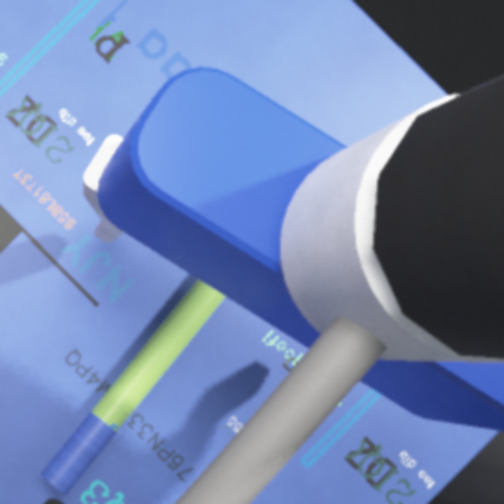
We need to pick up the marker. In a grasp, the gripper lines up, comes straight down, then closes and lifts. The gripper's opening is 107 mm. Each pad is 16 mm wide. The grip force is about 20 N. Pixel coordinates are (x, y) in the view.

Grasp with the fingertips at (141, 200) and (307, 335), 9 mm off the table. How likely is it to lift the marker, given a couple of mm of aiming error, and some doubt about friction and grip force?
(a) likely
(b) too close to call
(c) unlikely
b
